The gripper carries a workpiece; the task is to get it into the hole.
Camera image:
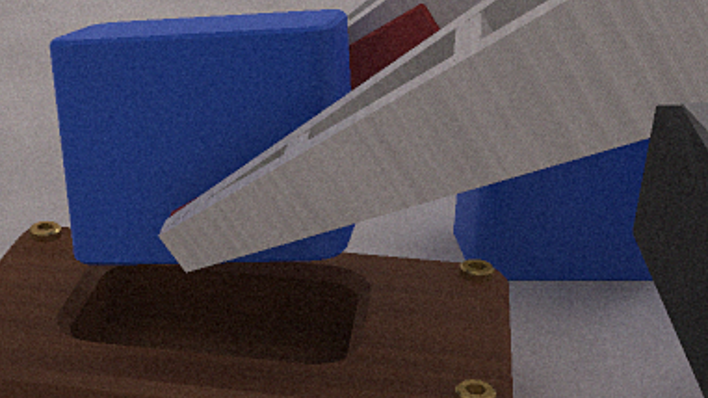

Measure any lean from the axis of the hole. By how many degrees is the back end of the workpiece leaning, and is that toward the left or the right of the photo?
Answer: 5°, toward the left.

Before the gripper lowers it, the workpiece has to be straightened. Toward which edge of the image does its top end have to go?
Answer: Right

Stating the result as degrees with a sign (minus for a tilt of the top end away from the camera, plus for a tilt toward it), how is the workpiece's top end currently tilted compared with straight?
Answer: -10°

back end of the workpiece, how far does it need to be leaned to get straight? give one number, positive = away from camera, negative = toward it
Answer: -10°

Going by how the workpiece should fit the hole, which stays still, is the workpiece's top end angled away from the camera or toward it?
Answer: The top end is angled 10 degrees away from the camera.
